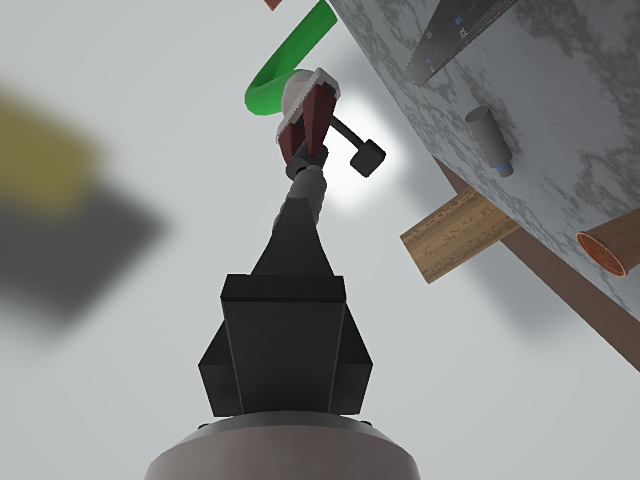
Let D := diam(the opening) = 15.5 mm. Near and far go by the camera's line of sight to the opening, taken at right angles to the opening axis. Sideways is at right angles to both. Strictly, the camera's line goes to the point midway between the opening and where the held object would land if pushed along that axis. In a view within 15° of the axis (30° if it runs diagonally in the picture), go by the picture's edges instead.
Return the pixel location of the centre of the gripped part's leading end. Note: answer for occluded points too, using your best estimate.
(314, 173)
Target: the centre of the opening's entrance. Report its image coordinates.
(304, 175)
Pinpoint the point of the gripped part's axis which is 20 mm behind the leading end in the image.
(310, 184)
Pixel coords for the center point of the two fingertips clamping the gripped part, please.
(297, 221)
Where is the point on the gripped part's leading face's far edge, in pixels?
(310, 180)
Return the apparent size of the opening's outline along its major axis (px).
18
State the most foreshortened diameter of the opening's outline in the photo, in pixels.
16
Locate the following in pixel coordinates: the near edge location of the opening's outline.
(307, 168)
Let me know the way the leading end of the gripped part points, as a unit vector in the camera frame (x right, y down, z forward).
[0.13, -0.58, 0.81]
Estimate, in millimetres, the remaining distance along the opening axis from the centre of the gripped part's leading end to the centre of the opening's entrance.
19.1 mm
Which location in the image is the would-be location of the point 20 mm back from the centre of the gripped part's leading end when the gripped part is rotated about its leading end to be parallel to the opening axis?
(309, 183)
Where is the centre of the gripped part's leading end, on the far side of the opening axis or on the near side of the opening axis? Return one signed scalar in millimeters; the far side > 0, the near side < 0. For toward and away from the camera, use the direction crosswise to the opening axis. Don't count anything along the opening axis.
-14.4
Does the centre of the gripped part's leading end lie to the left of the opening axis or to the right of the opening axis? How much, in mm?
6.9 mm right
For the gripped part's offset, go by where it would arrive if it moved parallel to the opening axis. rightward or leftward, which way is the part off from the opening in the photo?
rightward
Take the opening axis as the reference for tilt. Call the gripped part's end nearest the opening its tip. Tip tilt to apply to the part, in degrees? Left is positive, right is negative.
-2°
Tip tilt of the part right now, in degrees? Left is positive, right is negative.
+2°
